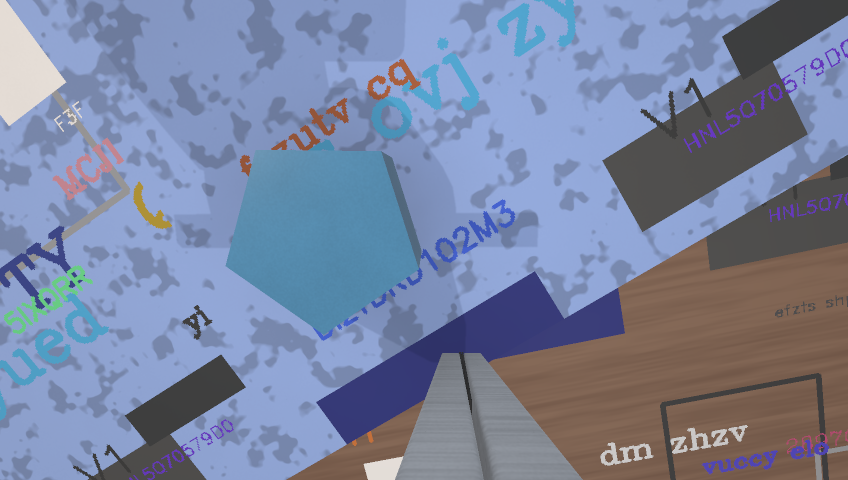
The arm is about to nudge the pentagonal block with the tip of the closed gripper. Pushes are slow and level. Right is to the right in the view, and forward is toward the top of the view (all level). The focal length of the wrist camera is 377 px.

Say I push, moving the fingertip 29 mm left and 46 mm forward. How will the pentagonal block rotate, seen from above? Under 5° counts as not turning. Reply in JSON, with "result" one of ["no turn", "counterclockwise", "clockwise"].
{"result": "counterclockwise"}

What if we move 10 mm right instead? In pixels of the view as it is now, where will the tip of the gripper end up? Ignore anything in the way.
(488, 372)

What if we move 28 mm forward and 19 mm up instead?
(467, 315)
